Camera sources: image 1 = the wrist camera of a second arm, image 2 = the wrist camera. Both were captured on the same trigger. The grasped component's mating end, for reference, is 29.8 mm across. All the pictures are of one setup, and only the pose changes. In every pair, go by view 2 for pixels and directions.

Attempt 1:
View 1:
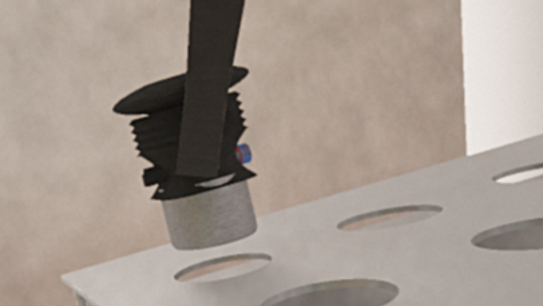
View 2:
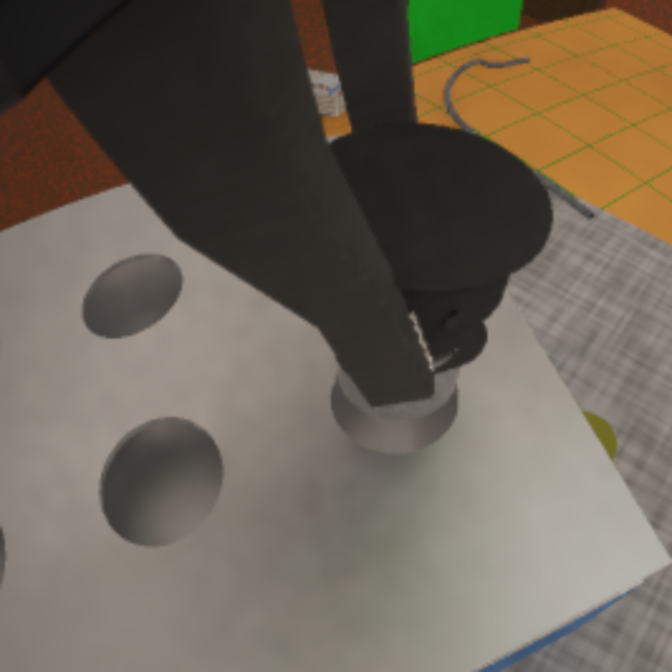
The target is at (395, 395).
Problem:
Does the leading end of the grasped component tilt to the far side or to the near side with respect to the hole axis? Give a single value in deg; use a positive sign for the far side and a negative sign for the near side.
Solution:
0
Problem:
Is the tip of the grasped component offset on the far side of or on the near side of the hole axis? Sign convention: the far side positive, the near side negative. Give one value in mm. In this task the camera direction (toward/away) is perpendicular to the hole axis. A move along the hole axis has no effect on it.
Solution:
0.0
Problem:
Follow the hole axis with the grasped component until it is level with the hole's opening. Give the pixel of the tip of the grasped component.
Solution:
(395, 395)
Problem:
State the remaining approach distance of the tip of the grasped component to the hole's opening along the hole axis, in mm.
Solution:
10.6 mm

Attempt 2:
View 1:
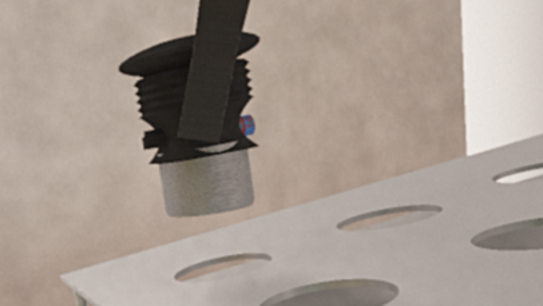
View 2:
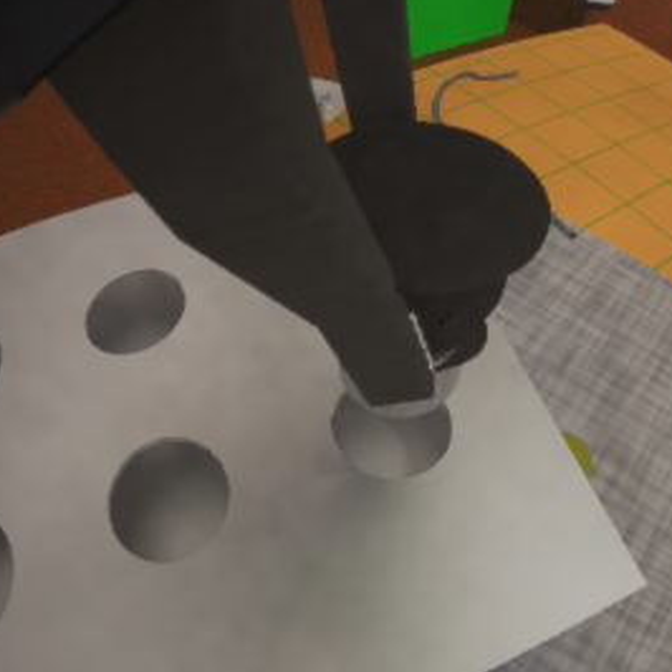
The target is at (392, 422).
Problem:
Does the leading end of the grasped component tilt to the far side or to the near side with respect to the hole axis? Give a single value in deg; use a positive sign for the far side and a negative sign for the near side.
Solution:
2
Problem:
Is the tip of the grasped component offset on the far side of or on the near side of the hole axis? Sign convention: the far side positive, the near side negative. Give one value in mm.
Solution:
2.5
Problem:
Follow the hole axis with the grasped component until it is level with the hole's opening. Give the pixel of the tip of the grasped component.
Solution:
(389, 414)
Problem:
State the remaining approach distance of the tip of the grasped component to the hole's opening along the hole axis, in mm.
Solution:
21.7 mm

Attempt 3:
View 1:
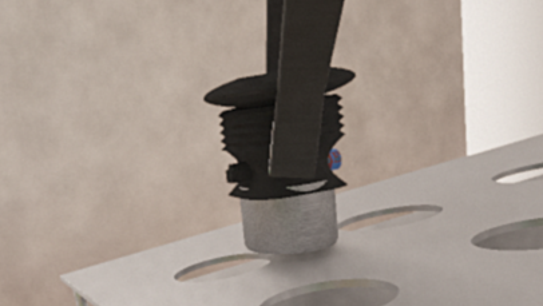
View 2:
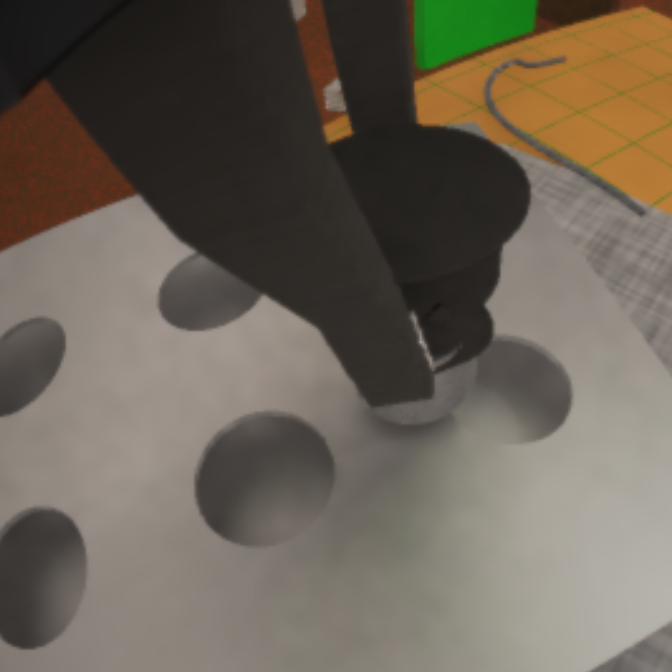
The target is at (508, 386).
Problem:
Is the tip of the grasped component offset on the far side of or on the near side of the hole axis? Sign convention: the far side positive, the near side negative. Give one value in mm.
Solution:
-4.2
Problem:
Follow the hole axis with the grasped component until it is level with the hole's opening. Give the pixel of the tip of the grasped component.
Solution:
(414, 383)
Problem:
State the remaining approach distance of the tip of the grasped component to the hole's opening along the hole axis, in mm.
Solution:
3.3 mm

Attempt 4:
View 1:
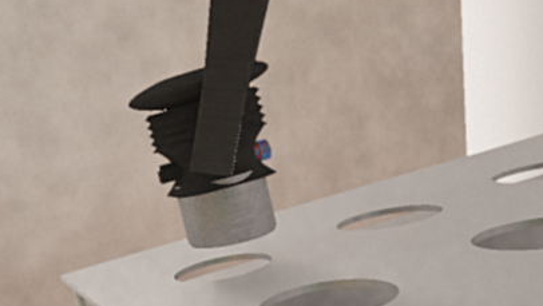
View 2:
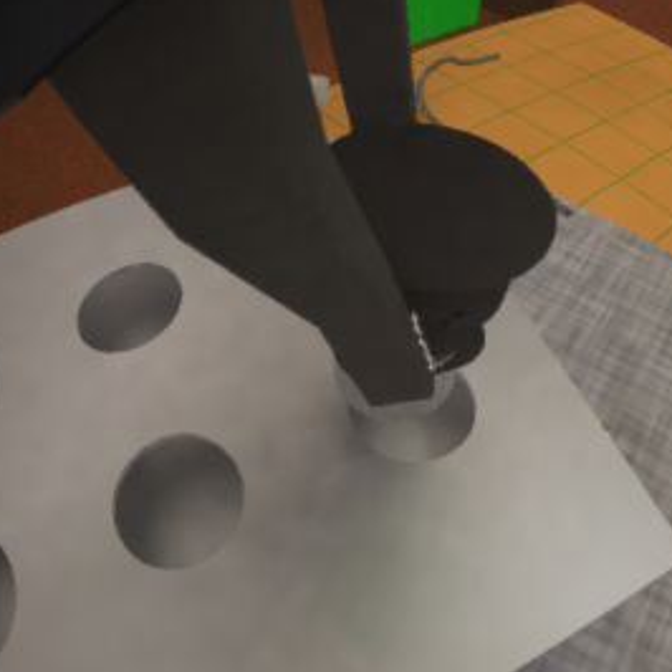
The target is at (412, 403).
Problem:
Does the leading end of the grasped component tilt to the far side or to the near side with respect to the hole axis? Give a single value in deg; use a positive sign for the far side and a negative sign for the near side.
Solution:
0
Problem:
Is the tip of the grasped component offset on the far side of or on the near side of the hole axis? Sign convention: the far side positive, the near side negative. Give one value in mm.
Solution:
1.2
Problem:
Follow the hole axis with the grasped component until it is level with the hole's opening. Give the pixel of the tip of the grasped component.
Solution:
(389, 395)
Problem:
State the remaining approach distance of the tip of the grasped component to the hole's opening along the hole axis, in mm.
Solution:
10.5 mm
